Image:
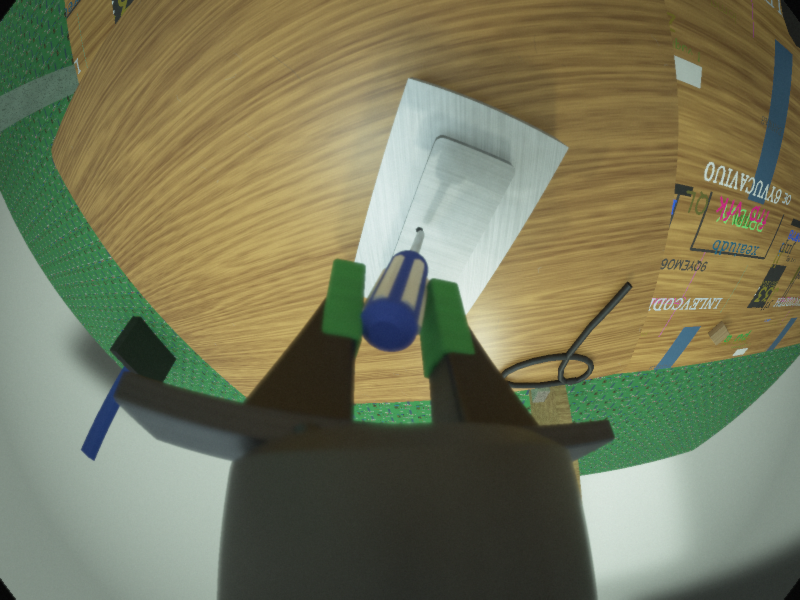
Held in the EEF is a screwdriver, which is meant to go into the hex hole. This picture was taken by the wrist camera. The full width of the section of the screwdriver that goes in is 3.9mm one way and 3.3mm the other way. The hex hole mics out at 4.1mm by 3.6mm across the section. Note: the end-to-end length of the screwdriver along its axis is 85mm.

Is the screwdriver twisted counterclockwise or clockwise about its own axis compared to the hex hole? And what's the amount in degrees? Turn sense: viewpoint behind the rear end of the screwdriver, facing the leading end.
Hard to tell from this view: probably between 21° clockwise and 14° counterclockwise. I'd look again from closer, or from another side.

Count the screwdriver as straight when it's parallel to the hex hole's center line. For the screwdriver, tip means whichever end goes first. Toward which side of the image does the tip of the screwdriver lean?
Right

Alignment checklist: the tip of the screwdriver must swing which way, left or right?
left

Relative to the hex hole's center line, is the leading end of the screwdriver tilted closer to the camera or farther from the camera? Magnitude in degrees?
Farther, 17°

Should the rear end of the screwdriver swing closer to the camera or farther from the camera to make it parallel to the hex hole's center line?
Farther

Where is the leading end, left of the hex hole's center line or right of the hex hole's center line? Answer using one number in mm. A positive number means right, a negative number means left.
+0.9

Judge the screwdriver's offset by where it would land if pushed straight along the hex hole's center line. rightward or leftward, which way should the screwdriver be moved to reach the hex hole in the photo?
leftward

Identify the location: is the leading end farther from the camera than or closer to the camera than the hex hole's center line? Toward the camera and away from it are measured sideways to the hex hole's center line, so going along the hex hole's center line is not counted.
Closer

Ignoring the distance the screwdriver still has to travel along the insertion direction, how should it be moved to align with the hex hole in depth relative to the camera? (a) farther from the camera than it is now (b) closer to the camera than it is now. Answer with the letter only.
a
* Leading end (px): x=420, y=234
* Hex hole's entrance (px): x=419, y=230
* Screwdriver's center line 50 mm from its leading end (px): x=406, y=273
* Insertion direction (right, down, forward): [0.12, -0.69, 0.71]
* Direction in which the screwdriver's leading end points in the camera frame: [0.15, -0.45, 0.88]

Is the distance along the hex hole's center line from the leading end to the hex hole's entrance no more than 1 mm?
No
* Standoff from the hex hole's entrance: 8.2 mm
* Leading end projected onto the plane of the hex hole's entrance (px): x=422, y=225
